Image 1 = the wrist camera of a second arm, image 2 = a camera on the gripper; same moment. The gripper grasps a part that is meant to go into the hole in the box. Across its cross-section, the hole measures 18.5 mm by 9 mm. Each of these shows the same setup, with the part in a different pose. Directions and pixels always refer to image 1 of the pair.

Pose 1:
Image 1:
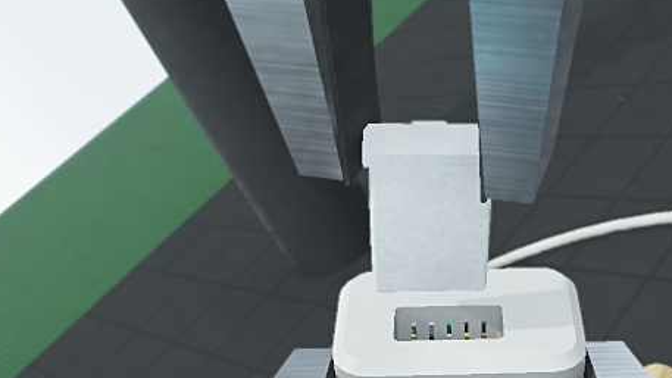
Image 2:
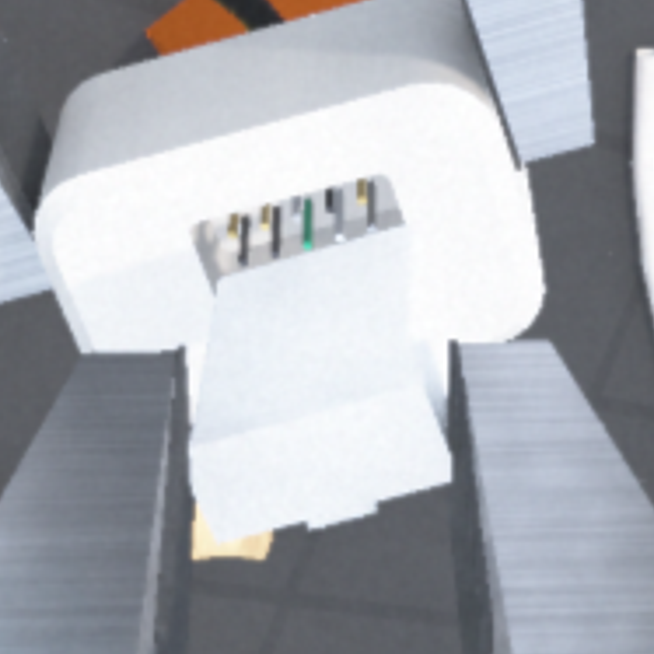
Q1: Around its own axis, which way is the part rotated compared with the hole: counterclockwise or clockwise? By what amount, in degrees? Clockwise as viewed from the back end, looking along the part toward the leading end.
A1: counterclockwise, 3 degrees
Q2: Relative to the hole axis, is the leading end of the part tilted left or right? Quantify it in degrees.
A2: left, 3 degrees
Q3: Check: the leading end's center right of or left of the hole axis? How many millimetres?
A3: left, 2.9 mm
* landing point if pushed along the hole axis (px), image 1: [431, 323]

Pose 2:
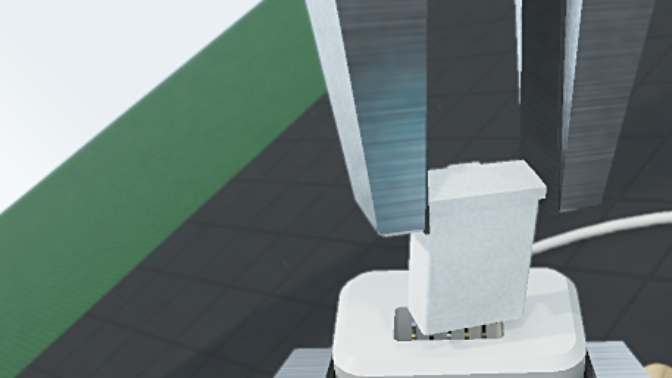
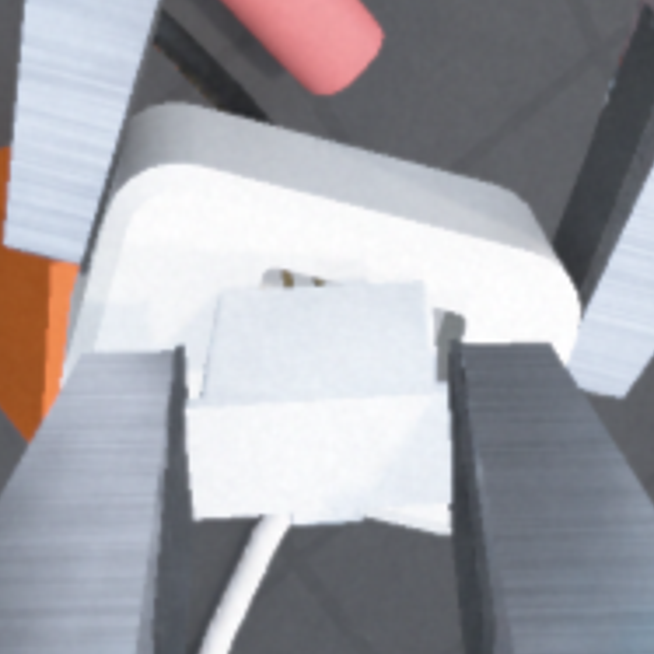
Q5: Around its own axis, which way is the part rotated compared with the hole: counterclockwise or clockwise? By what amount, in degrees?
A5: counterclockwise, 20 degrees
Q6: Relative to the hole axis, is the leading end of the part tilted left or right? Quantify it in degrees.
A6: left, 5 degrees
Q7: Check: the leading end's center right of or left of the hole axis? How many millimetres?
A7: right, 2.9 mm
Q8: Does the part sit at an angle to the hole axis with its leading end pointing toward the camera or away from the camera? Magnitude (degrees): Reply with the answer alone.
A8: toward, 3 degrees
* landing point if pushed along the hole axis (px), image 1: [465, 325]

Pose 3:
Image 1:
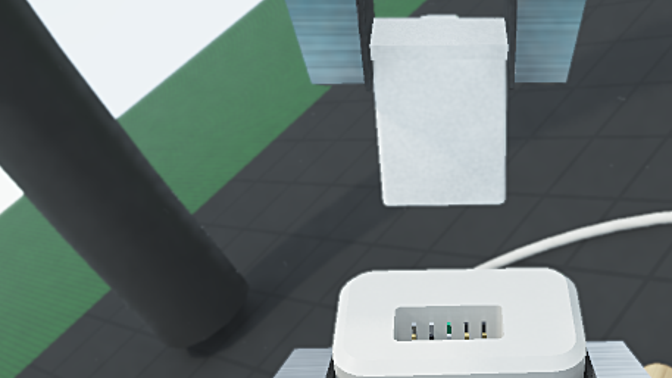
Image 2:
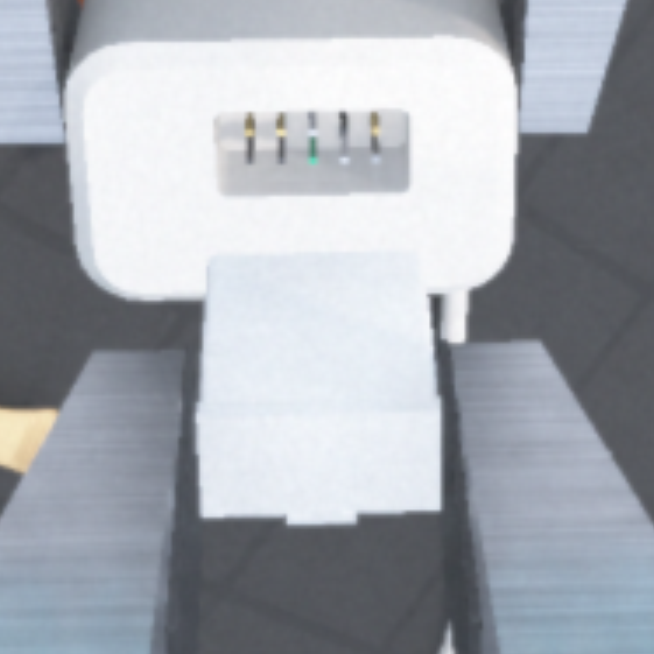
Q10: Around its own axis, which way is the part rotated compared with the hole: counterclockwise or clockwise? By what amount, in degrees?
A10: 0 degrees
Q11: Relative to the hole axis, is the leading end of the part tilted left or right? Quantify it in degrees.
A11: 0 degrees
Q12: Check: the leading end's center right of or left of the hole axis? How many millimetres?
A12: 0.0 mm
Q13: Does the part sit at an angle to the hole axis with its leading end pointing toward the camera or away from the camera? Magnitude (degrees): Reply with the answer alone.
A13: 0 degrees
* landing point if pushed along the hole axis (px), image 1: [448, 322]

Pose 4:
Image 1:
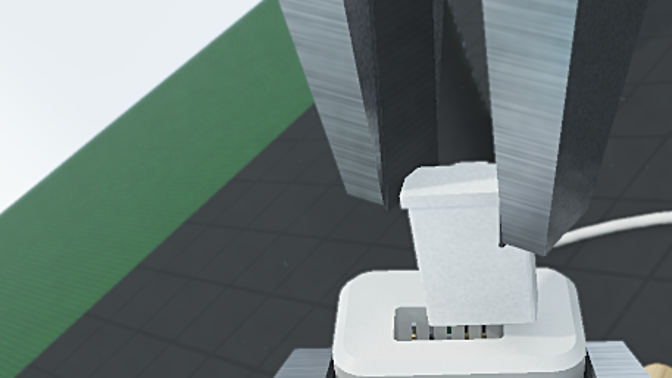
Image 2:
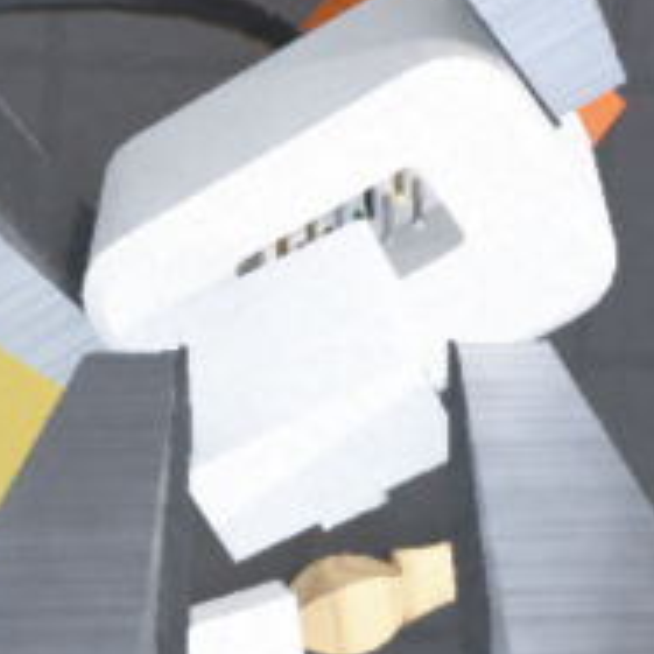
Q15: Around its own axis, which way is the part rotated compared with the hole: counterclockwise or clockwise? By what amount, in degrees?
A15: clockwise, 7 degrees
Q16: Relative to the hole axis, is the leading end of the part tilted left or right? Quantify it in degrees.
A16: right, 6 degrees
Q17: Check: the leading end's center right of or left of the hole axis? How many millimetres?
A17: right, 6.1 mm
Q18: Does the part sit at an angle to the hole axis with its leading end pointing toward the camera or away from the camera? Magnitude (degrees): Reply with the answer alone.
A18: toward, 3 degrees
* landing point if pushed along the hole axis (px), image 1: [484, 322]

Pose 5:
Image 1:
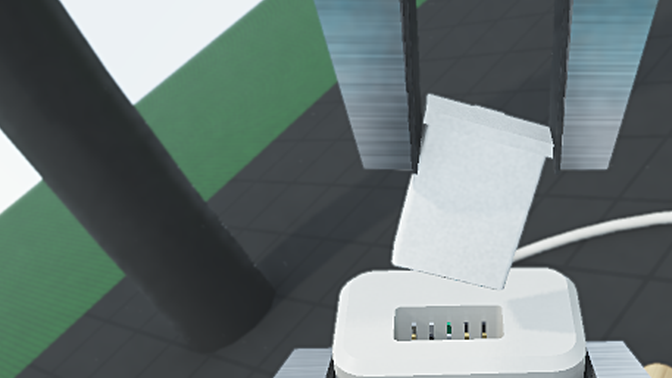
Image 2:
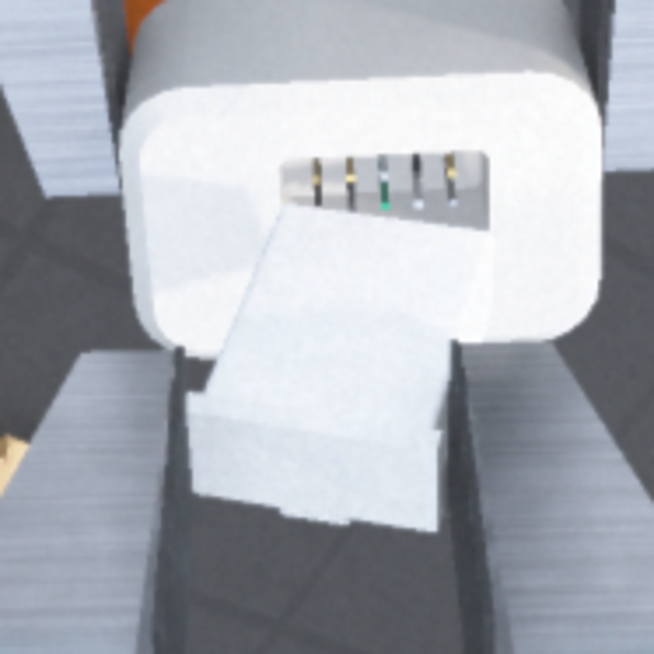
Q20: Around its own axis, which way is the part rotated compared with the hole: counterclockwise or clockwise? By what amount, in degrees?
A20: clockwise, 2 degrees
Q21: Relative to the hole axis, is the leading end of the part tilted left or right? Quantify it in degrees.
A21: left, 16 degrees
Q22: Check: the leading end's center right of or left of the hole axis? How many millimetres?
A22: right, 0.2 mm
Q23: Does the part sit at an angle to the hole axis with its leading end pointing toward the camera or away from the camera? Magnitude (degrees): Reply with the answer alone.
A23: toward, 12 degrees
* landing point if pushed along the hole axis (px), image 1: [450, 329]

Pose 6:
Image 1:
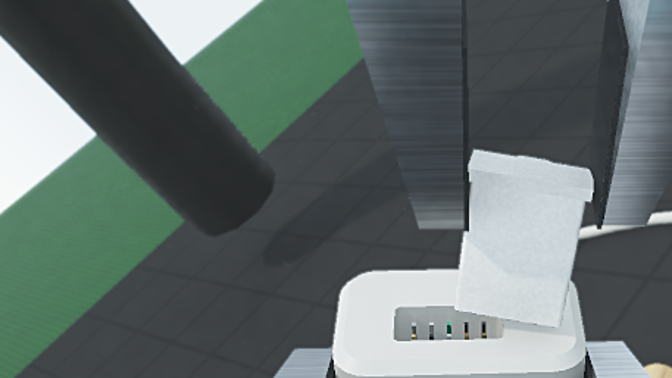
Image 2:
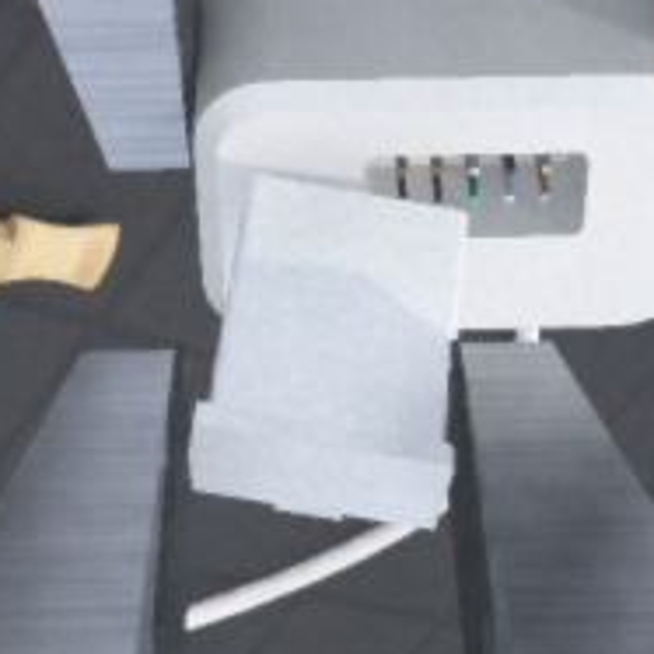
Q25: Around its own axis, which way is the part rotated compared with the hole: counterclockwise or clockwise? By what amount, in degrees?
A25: clockwise, 9 degrees
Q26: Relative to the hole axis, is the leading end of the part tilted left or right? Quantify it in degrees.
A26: left, 8 degrees
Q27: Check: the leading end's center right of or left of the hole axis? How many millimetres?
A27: right, 10.3 mm
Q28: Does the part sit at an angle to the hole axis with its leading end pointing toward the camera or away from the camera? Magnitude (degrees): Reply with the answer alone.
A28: toward, 10 degrees
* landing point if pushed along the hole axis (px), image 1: [508, 319]
